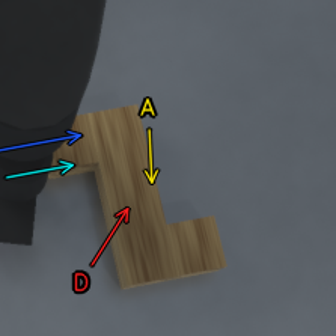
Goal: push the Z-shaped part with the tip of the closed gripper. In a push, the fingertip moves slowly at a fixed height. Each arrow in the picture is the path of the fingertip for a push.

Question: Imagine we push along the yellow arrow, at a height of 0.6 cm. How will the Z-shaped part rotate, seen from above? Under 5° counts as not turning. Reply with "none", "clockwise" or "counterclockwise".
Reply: none
